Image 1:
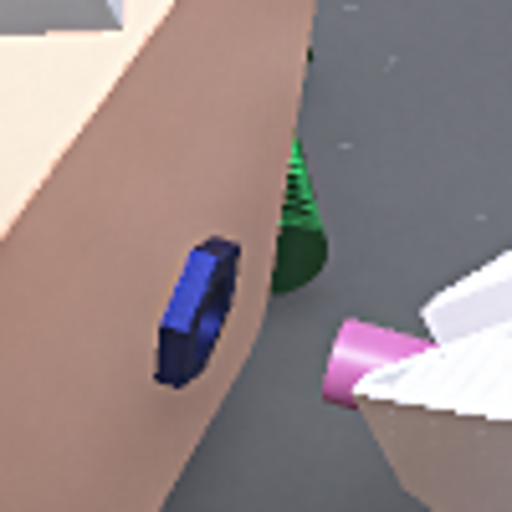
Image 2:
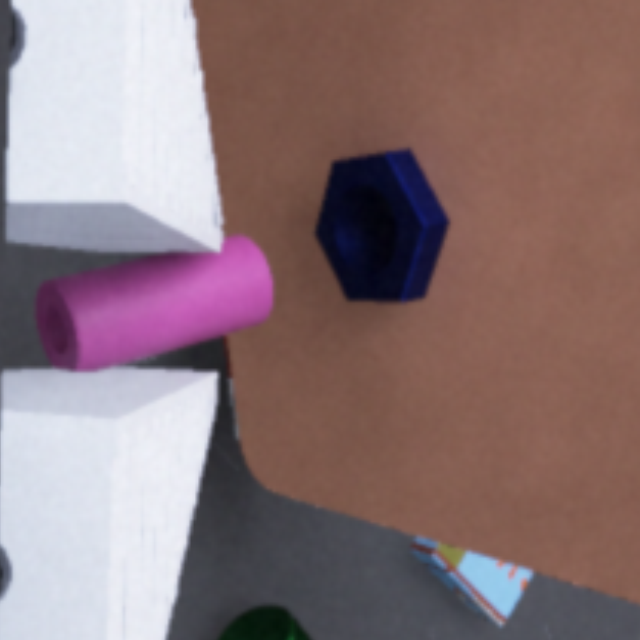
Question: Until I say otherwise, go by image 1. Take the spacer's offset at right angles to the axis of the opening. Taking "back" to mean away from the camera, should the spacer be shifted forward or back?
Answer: forward
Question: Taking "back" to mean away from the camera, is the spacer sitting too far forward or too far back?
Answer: too far back
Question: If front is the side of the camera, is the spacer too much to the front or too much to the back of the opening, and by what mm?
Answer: Too much to the back, 6 mm.
